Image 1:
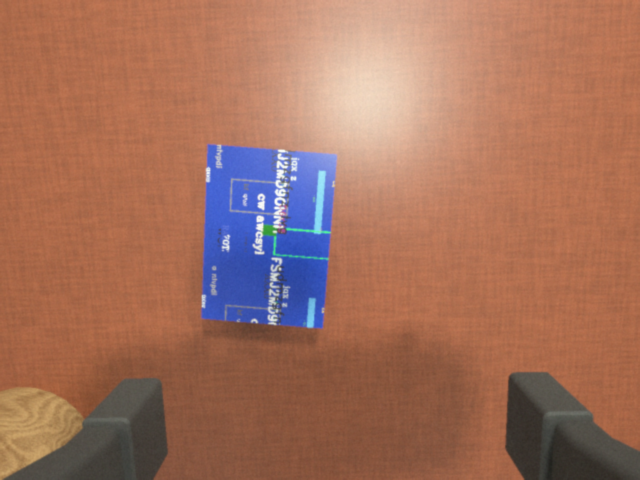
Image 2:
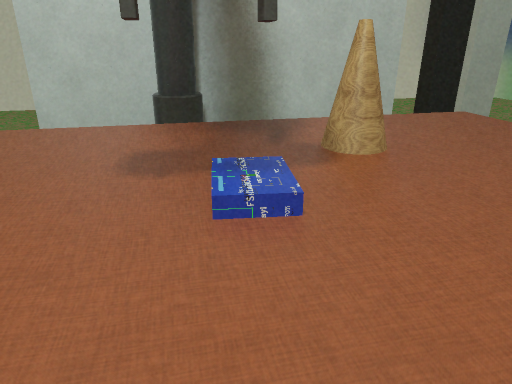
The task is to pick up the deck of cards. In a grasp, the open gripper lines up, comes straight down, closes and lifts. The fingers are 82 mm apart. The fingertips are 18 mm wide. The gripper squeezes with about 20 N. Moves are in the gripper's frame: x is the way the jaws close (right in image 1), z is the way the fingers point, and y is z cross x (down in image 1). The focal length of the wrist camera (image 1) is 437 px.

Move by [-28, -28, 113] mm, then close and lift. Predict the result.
It's held firmly, and lifts cleanly.
